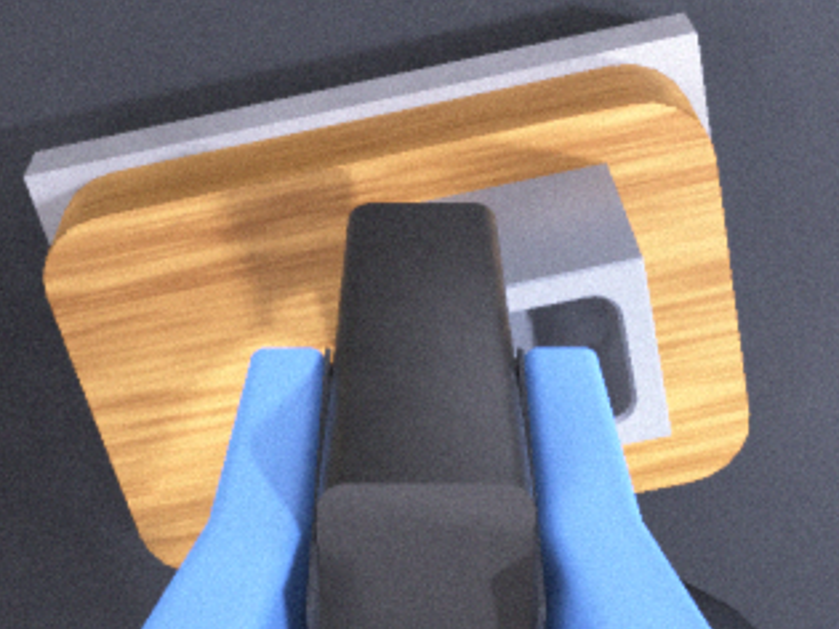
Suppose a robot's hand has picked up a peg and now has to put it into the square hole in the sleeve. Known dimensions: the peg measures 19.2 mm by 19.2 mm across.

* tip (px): (421, 270)
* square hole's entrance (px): (551, 372)
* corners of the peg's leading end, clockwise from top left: (346, 202), (497, 202), (494, 335), (349, 335)
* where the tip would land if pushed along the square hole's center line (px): (421, 261)
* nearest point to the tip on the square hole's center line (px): (553, 381)
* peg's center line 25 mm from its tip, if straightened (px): (432, 381)
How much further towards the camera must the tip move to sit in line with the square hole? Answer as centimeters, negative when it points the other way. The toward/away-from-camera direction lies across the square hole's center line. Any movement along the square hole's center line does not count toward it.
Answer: -2.1
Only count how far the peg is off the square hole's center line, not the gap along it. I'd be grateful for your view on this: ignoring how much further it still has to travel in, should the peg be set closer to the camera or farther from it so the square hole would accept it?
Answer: farther
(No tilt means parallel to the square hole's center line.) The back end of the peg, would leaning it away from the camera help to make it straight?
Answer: Yes
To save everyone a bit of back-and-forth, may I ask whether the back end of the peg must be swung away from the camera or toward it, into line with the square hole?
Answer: Away
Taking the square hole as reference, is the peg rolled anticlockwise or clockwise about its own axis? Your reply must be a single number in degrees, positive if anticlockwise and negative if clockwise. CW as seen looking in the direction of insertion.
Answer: -12
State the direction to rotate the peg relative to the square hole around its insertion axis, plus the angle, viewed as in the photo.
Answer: counterclockwise, 12°
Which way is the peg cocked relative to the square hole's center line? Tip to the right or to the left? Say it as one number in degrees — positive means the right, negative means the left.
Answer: 2
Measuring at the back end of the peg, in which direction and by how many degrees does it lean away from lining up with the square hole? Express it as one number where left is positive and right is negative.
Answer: +2°
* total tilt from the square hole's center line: 5 degrees
